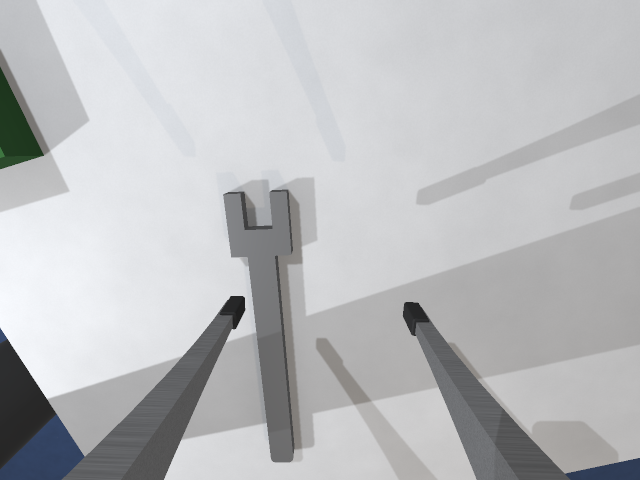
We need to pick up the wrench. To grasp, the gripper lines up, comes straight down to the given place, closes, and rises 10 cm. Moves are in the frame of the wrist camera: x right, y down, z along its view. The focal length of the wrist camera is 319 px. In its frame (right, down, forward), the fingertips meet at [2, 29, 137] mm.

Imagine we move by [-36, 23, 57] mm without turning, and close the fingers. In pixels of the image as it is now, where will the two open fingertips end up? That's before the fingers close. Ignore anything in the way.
[207, 323] and [319, 327]

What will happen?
It's held firmly, and lifts cleanly.

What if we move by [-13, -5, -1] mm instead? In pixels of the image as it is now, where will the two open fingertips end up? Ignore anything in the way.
[215, 292] and [374, 298]
